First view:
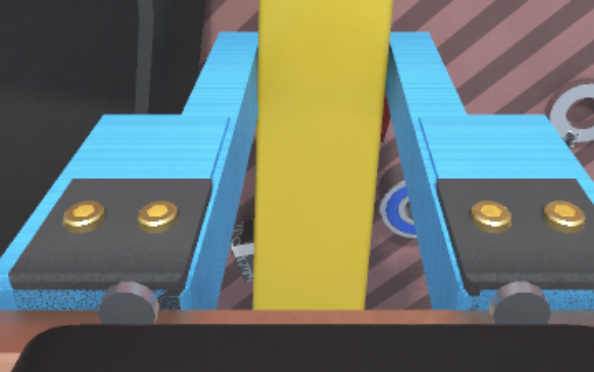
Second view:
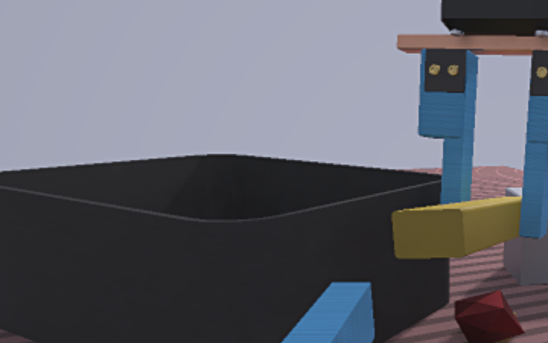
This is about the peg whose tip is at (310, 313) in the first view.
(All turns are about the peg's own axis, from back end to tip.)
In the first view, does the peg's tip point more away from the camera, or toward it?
away
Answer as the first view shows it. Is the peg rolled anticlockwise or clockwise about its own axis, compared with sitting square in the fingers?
clockwise
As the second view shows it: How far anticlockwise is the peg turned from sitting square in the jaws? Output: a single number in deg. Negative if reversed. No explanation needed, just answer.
7.1
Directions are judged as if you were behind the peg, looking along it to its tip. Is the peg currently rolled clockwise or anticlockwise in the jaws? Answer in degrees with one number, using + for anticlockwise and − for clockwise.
-7.1
